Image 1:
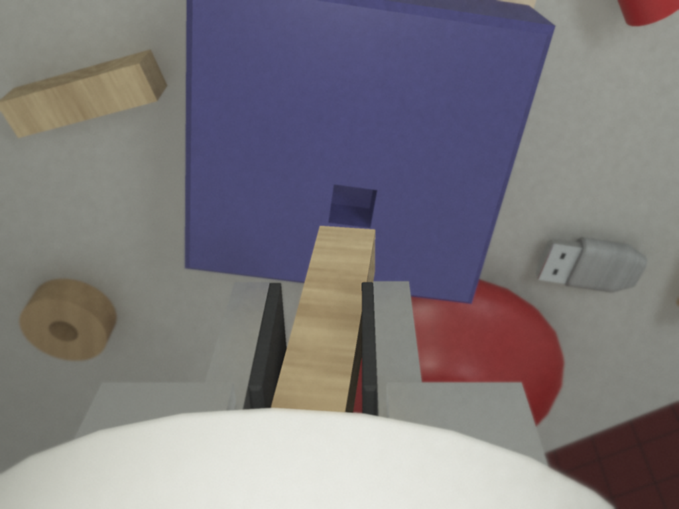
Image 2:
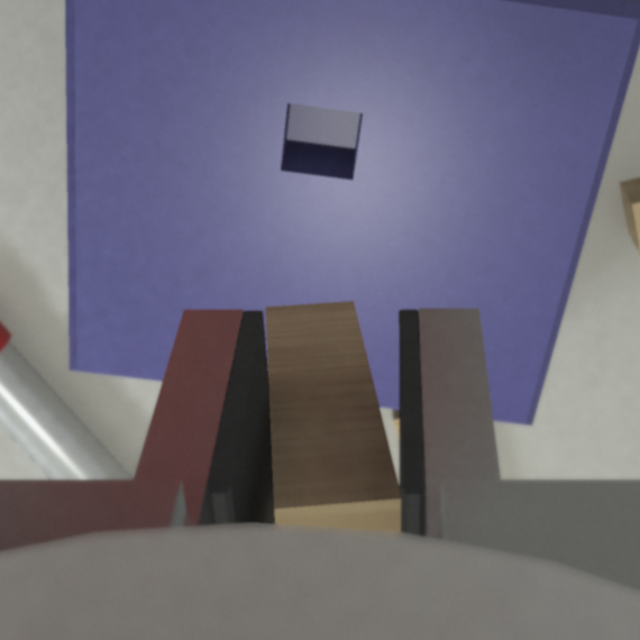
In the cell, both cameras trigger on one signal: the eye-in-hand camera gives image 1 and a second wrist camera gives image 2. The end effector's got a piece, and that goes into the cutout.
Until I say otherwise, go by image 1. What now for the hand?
Tilt the piece's back end 7° to the right and 11° nearer to the camera, pivoting on its tip. Roll it 9° clockwise, as seen from its back end. Move the piece 0.8 mm to the right and 9.2 mm further from the camera. Then slide it straight in.

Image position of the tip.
[348, 248]

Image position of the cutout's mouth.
[352, 206]

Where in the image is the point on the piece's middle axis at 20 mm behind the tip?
[331, 330]

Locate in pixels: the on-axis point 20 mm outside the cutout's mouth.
[351, 249]

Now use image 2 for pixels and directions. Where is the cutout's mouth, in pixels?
[320, 142]

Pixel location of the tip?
[311, 343]

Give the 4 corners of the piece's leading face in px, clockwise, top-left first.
[265, 306], [353, 300], [356, 379], [270, 385]

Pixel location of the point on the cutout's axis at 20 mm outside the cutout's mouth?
[311, 211]

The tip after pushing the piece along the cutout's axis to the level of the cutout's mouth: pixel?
[327, 200]

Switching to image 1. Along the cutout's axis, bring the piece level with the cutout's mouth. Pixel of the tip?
[349, 171]

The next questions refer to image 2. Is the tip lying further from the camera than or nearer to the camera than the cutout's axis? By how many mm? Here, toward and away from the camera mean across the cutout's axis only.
further, 9.0 mm
